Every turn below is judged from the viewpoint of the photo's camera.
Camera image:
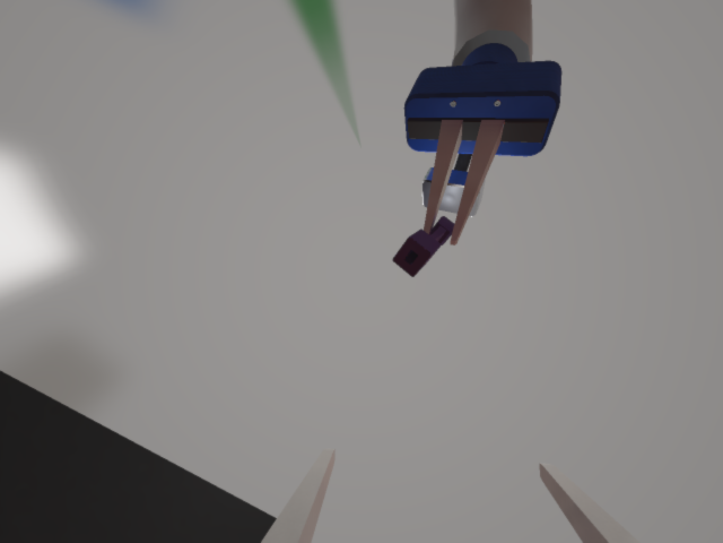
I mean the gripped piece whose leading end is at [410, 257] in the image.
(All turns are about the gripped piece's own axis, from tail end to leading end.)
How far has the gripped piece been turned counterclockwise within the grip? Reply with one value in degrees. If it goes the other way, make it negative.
-29

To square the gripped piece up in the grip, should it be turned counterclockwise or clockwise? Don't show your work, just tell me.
counterclockwise
